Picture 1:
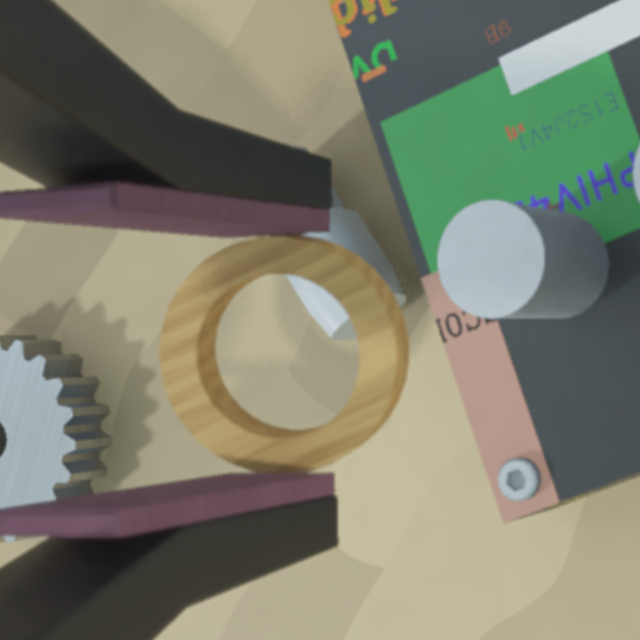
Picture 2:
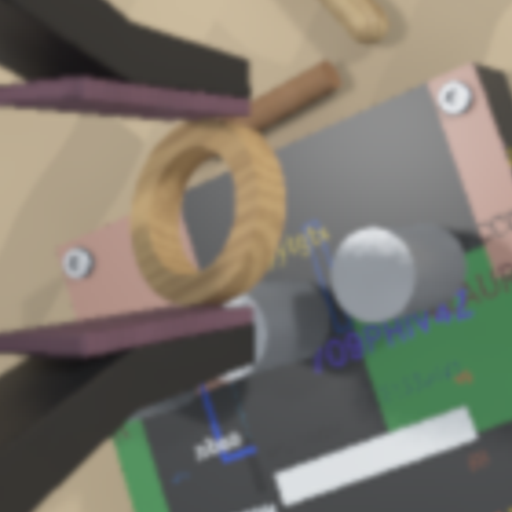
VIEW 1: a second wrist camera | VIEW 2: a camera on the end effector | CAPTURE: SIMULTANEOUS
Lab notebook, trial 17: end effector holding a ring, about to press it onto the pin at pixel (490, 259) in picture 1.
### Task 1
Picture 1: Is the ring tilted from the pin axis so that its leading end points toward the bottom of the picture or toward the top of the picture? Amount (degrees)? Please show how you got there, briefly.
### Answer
Leading end at (294, 350)
10 mm back along its center line: (260, 362)
If it were straight, that would be at (237, 351)
The difference has a component of 10.2 px toward the bottom of the picture
At about 9.72 px/mm, that's 10.2 / 9.72 = 1.0 mm
Its tail end leans asin(1.0 / 10) = 6° that way, so its leading end points toward the top of the picture
Answer: up, 6 degrees
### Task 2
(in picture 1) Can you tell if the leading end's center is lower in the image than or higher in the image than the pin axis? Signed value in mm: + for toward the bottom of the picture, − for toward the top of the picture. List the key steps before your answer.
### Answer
Leading end at (294, 350), pin at (490, 259)
Gap along the axis ≈ 45.9 mm
Pushed straight on, it lands at (489, 344)
Its miss has a component of 85.2 px toward the bottom of the picture
Scale that way ≈ 7.14 px/mm
Offset = 85.2 / 7.14 = 11.9 mm
Answer: 11.9
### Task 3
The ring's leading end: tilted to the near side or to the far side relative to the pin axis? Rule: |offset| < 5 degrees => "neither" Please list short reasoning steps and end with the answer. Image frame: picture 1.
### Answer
Leading end at (294, 350)
10 mm back along its center line: (260, 362)
If it were straight, that would be at (237, 351)
The difference has a component of 21.4 px to the near side
At about 8.32 px/mm, that's 21.4 / 8.32 = 2.6 mm
Its tail end leans asin(2.6 / 10) = 15° that way, so its leading end points to the far side
Answer: far side
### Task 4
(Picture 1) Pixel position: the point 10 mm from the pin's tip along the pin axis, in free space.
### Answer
(455, 255)
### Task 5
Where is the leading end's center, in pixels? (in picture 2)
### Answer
(221, 213)
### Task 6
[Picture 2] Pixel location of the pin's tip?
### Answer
(372, 275)
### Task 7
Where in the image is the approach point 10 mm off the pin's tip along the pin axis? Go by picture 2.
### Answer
(345, 279)
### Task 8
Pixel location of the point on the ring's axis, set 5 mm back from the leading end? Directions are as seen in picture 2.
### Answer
(192, 210)
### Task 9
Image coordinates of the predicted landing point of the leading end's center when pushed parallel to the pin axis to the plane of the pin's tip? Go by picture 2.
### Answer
(373, 208)
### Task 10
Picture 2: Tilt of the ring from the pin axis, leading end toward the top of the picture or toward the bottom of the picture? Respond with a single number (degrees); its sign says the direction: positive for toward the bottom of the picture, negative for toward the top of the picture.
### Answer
8
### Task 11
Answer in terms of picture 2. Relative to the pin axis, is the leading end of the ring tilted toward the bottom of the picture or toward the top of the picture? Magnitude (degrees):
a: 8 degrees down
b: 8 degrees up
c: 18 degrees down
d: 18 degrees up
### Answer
a
